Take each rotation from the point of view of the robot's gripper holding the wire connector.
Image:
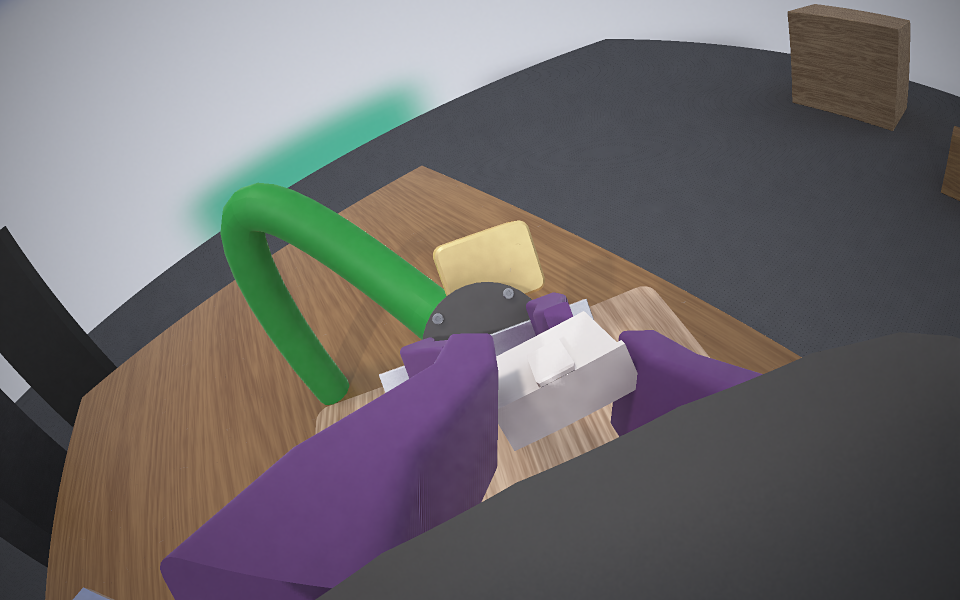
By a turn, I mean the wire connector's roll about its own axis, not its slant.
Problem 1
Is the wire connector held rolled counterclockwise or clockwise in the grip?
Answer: Counterclockwise
